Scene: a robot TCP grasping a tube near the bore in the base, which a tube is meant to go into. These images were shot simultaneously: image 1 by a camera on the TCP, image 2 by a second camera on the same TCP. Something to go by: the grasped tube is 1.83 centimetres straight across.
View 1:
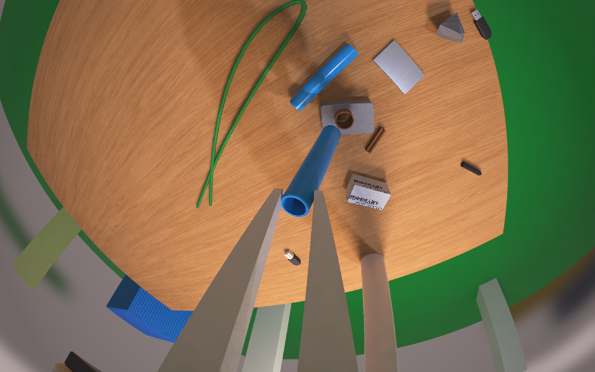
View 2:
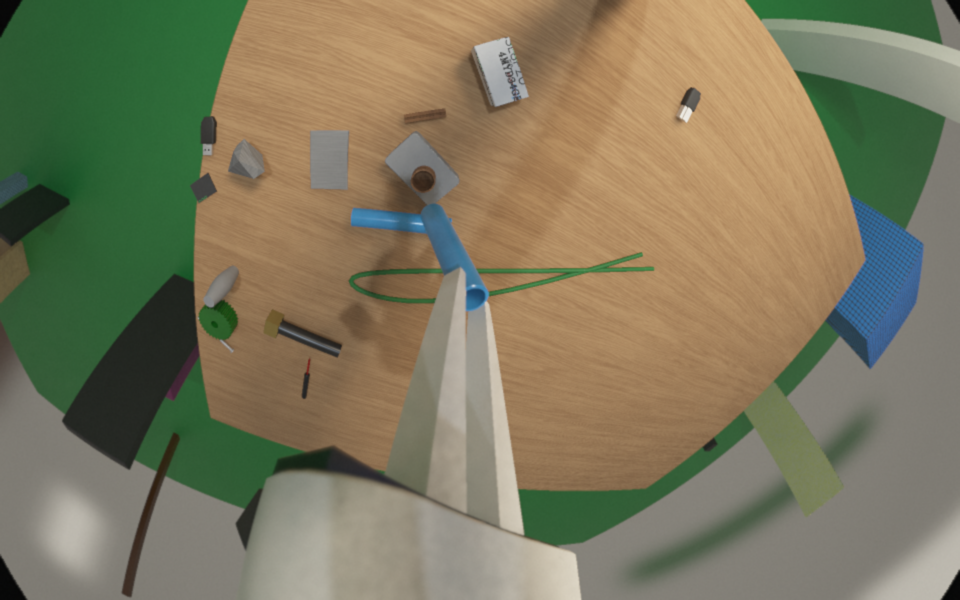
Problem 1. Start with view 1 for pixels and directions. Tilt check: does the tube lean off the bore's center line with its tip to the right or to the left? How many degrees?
Right, 14 deg

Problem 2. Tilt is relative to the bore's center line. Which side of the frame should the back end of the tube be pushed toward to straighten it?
Right

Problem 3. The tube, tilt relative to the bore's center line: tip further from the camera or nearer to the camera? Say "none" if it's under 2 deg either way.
Nearer

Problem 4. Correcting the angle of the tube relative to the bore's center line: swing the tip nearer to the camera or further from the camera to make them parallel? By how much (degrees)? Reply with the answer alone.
Further, 4 deg

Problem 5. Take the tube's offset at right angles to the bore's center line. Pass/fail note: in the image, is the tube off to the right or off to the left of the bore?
Off to the left
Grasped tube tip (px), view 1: (331, 134)
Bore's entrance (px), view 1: (344, 120)
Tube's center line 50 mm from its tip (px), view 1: (316, 163)
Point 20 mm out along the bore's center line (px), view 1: (346, 126)
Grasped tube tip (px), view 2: (432, 214)
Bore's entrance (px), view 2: (423, 181)
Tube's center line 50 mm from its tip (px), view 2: (449, 250)
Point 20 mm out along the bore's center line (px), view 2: (421, 187)

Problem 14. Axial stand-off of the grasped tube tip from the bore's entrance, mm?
Unclear from this far: about 34 to 60 mm. A closer look would help.
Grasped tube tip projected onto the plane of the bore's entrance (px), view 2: (433, 195)
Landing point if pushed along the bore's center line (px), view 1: (330, 119)

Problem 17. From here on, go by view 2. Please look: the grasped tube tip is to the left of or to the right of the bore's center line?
Right

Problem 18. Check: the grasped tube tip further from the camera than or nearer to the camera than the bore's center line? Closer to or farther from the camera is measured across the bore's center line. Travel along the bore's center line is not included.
Further

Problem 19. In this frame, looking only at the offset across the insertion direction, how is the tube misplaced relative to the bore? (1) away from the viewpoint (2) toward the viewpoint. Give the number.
1
